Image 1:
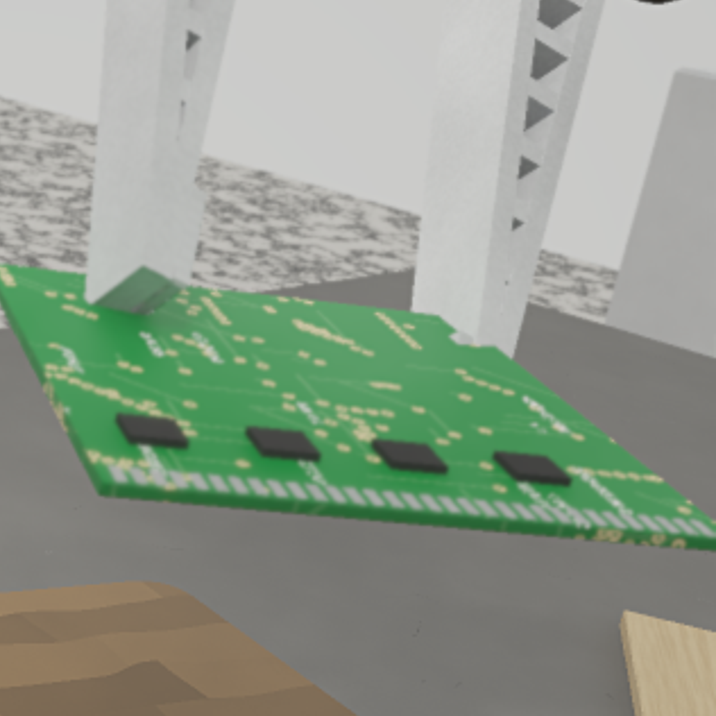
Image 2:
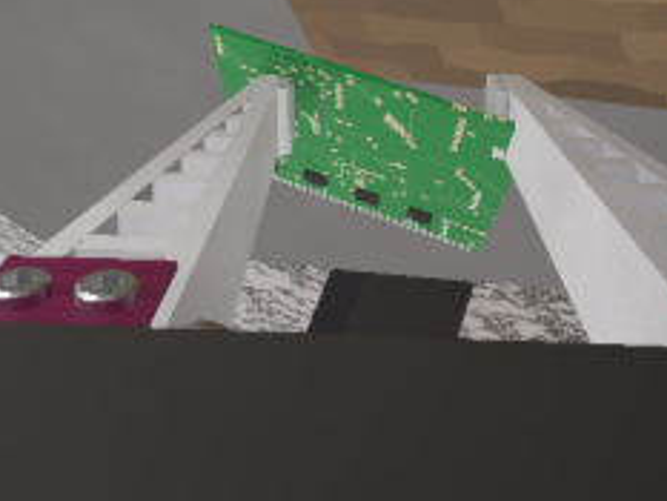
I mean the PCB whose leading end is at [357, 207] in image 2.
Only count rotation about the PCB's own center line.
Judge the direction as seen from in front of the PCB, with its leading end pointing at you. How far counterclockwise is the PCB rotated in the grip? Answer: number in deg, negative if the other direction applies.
+20
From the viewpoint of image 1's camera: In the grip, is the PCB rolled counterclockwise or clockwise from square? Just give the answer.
Counterclockwise
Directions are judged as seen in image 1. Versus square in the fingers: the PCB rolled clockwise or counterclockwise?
Counterclockwise
